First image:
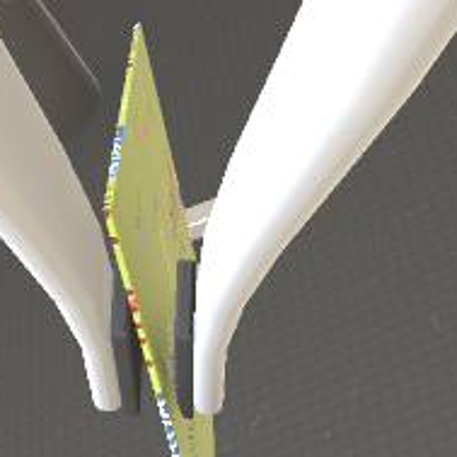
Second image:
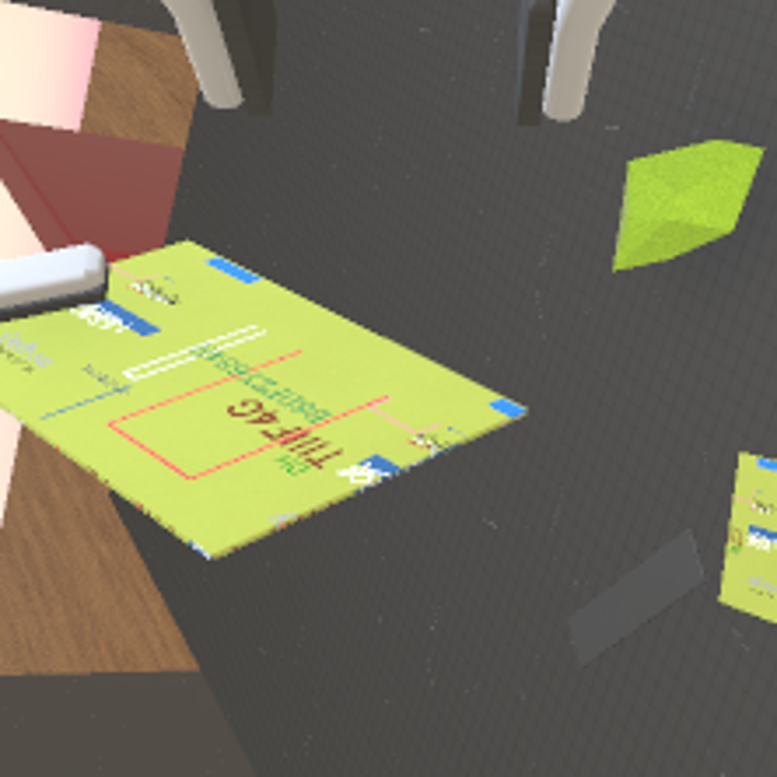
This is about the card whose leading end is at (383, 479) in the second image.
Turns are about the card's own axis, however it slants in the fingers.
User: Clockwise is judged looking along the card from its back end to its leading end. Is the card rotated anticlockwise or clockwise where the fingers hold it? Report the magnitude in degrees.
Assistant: 14 degrees anticlockwise
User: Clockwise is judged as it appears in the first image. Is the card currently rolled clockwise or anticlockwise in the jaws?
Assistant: anticlockwise
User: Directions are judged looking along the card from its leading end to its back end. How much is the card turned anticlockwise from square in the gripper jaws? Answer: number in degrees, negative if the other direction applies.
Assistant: -14
